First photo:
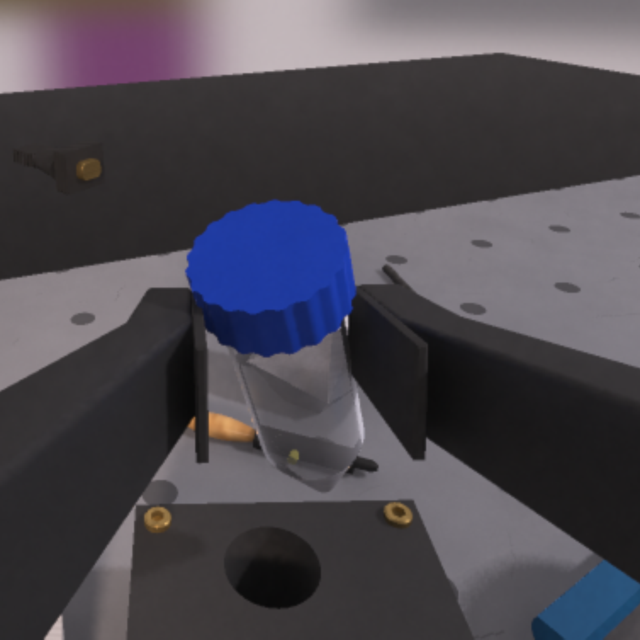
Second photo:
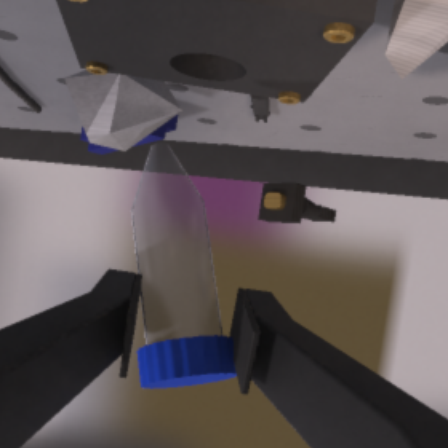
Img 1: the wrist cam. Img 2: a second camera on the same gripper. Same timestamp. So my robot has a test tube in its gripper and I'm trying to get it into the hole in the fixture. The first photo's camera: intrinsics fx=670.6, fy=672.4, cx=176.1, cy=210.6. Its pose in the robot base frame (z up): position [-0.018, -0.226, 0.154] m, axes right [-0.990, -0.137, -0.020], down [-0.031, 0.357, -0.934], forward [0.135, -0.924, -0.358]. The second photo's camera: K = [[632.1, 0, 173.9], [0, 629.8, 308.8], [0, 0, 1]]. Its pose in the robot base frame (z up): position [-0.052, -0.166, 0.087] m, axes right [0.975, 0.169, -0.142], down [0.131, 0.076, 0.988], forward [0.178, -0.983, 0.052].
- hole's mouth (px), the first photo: (272, 565)
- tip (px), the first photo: (323, 481)
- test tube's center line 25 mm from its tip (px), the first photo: (304, 408)
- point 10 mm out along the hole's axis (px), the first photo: (273, 529)
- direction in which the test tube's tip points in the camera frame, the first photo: [0.27, 0.77, 0.58]
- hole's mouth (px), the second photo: (207, 67)
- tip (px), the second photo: (159, 147)
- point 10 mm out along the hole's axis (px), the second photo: (202, 105)
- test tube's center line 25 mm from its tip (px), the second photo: (171, 234)
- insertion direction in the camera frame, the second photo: [0.14, -0.99, -0.05]
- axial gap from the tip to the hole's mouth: 22.9 mm
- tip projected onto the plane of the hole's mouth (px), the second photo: (171, 62)
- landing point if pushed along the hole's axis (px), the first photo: (317, 564)
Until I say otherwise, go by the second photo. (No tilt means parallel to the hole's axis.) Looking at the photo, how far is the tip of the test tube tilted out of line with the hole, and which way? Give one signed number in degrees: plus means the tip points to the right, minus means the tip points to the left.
-14.5°
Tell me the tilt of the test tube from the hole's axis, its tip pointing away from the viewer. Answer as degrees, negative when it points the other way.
+16.0
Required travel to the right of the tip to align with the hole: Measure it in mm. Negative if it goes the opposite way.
+9.8
